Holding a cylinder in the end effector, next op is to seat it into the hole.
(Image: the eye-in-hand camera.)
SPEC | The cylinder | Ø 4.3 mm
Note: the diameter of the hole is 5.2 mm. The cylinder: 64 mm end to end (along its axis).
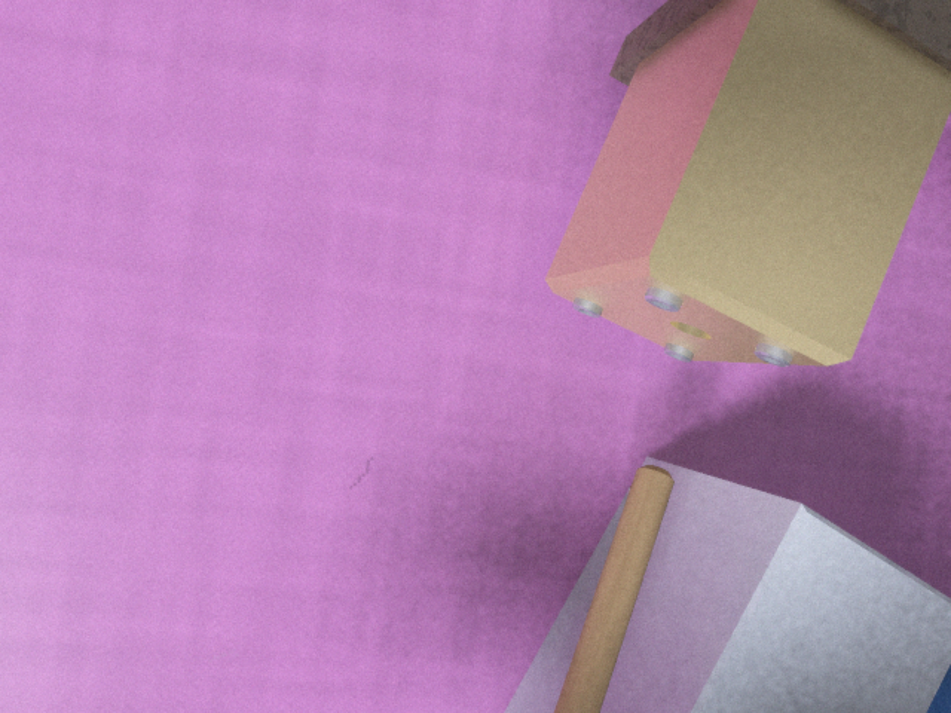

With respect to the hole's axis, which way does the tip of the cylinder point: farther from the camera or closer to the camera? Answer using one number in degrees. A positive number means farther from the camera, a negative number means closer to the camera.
+14

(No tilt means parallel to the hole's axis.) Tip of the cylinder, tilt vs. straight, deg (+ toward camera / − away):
-14°

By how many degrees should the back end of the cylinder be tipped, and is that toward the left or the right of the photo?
4°, toward the left.

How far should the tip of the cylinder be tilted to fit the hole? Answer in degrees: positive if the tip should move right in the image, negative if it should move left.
+4°

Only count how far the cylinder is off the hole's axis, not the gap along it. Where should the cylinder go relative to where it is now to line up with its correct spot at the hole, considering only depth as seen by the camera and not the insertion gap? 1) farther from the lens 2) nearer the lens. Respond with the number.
1

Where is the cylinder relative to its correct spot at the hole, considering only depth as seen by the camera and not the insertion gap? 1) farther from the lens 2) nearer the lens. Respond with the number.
2

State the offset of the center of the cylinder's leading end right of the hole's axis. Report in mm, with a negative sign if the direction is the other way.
+2.6

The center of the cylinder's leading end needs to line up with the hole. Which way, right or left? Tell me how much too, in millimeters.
2.6 mm left

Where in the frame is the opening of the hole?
(690, 330)

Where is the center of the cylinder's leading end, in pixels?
(657, 470)

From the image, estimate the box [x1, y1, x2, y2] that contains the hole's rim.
[670, 321, 711, 339]

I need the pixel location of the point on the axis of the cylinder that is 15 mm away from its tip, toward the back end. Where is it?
(614, 599)

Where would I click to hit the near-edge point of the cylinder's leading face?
(658, 466)

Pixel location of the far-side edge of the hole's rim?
(689, 334)

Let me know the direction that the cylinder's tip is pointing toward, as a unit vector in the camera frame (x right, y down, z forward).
[0.37, -0.87, 0.33]

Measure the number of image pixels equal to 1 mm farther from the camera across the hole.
1.7

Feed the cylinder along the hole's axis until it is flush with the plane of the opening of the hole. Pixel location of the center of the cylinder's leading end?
(716, 328)

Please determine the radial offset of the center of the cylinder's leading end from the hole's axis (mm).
6.7
